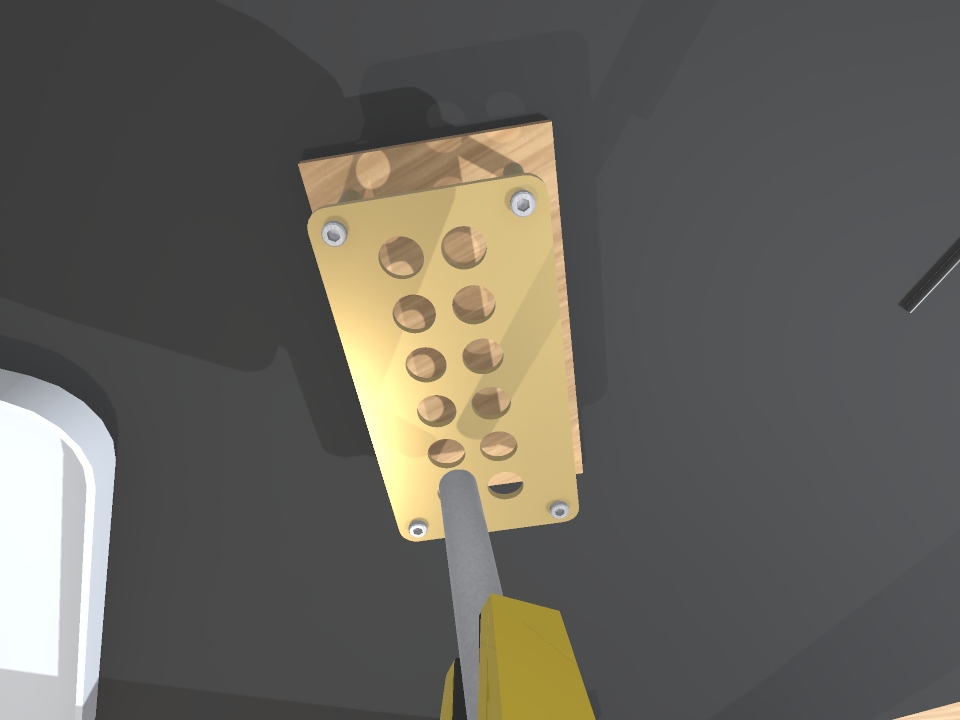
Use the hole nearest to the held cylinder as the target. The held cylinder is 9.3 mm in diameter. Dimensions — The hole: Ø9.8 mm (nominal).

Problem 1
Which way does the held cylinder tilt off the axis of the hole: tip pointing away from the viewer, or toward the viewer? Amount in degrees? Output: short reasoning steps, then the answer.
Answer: Tip at (457, 486)
30 mm back along its center line: (471, 564)
If it were straight, that would be at (458, 586)
The difference has a component of 19.4 px toward the viewer
At about 3.38 px/mm, that's 19.4 / 3.38 = 5.7 mm
Its back end leans asin(5.7 / 30) = 11° that way, so its tip points away from the viewer
Answer: 11° away
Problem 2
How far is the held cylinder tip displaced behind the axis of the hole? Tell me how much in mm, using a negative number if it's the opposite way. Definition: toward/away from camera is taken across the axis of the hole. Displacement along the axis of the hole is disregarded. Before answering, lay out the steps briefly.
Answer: Tip at (457, 486), hole at (446, 453)
Gap along the axis ≈ 11.0 mm
Pushed straight in, it lands at (457, 457)
Its miss has a component of 3.3 px away from the viewer
Scale that way ≈ 3.01 px/mm
Offset = 3.3 / 3.01 = 1.1 mm
Answer: 1.1
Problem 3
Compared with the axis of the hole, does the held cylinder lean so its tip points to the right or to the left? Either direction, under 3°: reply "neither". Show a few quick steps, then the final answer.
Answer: Tip at (457, 486)
30 mm back along its center line: (471, 564)
If it were straight, that would be at (458, 586)
The difference has a component of 13.2 px to the right
At about 4.95 px/mm, that's 13.2 / 4.95 = 2.7 mm
Its back end leans asin(2.7 / 30) = 5° that way, so its tip points to the left
Answer: left
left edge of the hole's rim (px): (427, 453)
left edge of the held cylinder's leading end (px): (438, 486)
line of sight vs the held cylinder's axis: 32°
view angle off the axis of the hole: 39°
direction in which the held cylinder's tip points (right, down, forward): [-0.12, -0.33, 0.93]
